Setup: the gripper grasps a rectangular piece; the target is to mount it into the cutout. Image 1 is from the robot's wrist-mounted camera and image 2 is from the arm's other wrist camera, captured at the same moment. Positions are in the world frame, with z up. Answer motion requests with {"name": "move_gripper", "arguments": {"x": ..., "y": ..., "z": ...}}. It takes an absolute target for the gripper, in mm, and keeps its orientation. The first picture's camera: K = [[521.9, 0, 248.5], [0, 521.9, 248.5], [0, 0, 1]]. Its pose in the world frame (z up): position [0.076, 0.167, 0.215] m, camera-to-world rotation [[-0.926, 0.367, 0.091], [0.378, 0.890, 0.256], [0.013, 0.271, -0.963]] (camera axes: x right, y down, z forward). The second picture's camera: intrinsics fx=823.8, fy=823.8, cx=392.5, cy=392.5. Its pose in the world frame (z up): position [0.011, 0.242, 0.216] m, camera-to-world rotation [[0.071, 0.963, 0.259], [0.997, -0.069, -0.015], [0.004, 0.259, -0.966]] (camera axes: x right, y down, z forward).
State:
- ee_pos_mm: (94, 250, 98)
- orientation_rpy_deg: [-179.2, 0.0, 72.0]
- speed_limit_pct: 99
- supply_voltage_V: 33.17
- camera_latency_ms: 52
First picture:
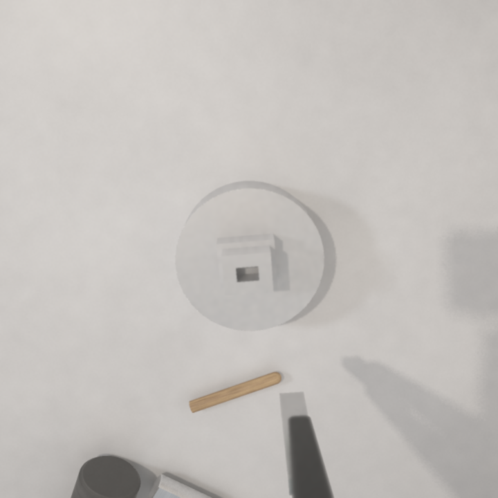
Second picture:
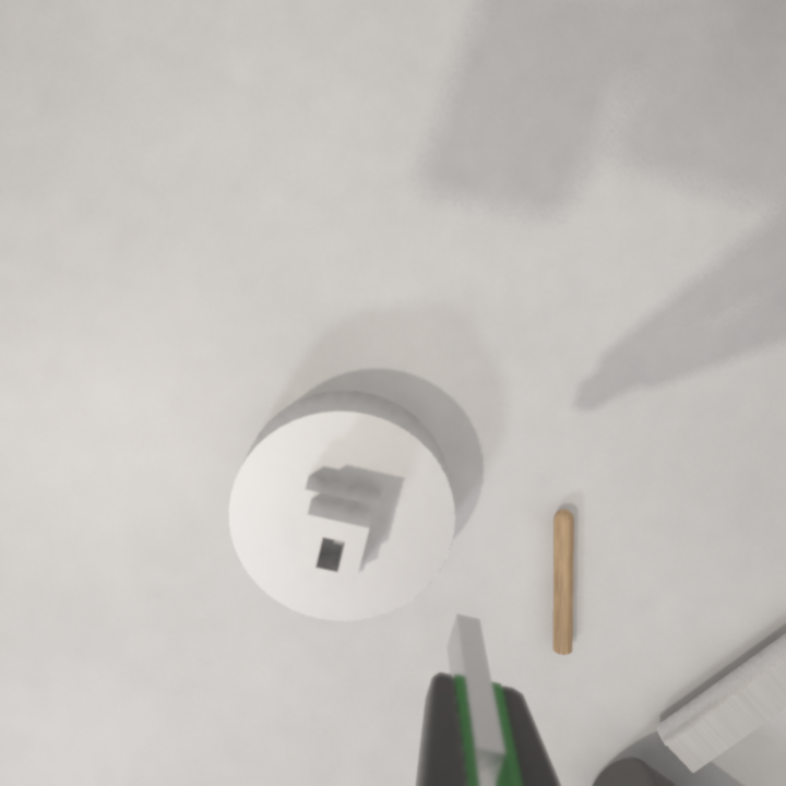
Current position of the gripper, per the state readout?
(94, 250, 98)
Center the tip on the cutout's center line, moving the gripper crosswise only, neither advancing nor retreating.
{"name": "move_gripper", "arguments": {"x": 96, "y": 222, "z": 98}}
